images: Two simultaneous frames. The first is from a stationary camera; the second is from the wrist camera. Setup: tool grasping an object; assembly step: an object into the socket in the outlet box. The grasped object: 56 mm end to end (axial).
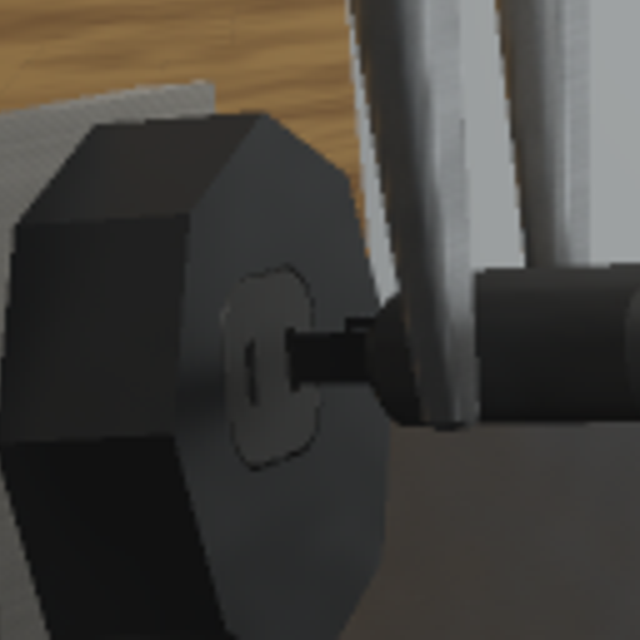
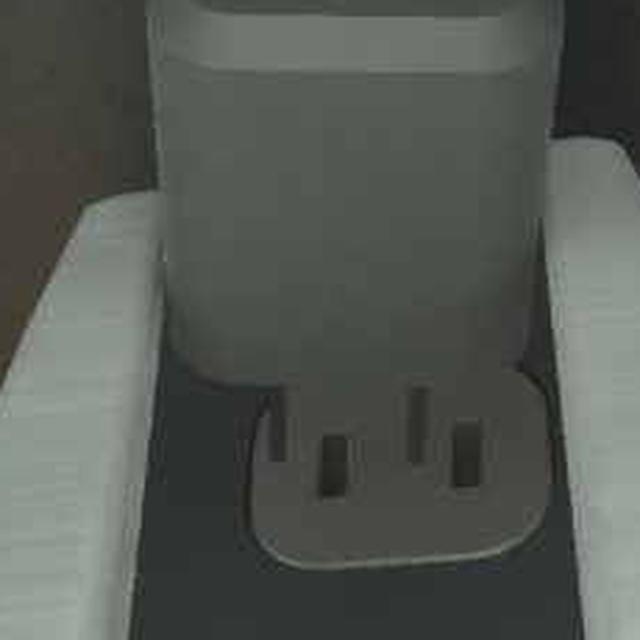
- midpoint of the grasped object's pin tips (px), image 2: (346, 438)
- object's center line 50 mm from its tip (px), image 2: (355, 28)
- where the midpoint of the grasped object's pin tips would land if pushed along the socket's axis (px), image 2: (355, 471)
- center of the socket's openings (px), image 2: (398, 457)
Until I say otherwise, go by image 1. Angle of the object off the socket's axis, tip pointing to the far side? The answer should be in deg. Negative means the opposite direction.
10
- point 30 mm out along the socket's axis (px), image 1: (496, 353)
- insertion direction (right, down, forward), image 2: [0.16, 0.75, 0.64]
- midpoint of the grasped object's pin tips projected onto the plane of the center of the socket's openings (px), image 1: (284, 352)
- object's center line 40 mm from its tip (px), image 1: (596, 342)
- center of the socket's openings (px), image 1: (272, 367)
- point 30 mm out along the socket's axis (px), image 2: (345, 242)
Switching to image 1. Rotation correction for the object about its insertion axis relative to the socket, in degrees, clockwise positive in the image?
+2
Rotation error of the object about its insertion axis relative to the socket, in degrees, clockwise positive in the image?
-2
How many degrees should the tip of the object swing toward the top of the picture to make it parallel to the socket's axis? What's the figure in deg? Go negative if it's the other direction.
-1
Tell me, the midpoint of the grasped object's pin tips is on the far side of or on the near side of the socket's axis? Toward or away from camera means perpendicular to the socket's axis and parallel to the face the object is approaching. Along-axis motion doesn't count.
far side
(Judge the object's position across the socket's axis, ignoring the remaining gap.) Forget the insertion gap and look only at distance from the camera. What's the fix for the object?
Move it toward the camera.
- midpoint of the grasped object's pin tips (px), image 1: (321, 350)
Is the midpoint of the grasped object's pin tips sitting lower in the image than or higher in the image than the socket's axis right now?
higher
